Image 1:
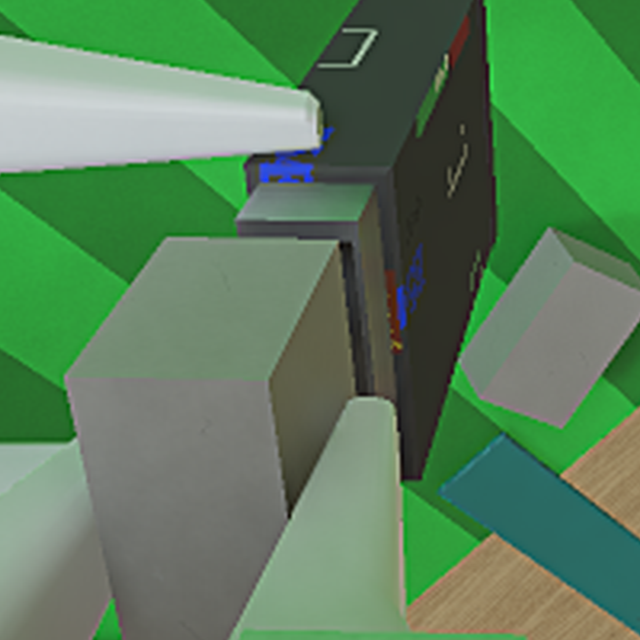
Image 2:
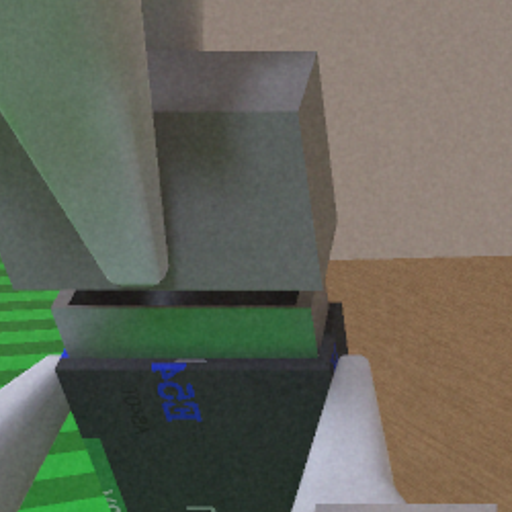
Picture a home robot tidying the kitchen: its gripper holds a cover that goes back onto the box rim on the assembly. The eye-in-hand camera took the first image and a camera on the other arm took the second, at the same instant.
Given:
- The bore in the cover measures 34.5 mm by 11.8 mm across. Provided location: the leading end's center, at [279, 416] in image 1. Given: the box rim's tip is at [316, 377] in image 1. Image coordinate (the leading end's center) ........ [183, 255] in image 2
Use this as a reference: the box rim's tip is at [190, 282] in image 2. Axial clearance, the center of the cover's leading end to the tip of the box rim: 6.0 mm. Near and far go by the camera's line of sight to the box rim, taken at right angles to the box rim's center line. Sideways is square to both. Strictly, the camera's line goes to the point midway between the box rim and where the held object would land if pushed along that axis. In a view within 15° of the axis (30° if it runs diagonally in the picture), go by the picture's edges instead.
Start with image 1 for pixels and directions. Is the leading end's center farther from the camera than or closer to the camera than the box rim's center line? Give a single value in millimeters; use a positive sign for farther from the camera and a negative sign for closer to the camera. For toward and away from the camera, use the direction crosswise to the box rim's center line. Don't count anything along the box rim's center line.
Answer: 1.7
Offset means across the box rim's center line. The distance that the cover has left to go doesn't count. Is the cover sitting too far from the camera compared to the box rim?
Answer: Yes
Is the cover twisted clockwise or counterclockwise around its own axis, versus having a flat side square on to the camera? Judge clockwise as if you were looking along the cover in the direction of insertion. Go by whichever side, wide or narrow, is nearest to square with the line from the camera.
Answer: Counterclockwise
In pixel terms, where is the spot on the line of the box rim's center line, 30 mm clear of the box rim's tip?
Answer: [229, 568]
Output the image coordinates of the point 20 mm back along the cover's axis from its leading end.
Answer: [218, 546]
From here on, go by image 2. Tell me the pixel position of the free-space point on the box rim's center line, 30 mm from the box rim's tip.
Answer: [137, 73]
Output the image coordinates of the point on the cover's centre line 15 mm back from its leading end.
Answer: [157, 152]
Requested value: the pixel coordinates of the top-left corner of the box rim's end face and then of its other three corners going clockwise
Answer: [78, 257], [322, 257], [310, 308], [50, 308]
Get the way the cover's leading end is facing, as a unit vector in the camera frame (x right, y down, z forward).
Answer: [0.00, 0.76, 0.66]
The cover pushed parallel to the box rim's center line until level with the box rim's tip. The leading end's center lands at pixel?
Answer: [192, 292]
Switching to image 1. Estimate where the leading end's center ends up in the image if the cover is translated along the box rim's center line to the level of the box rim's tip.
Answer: [294, 384]
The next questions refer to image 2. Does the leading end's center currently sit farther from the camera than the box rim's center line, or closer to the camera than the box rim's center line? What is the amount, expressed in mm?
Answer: Closer, 2.3 mm
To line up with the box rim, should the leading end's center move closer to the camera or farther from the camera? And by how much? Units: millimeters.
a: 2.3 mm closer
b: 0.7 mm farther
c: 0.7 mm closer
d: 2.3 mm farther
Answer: d
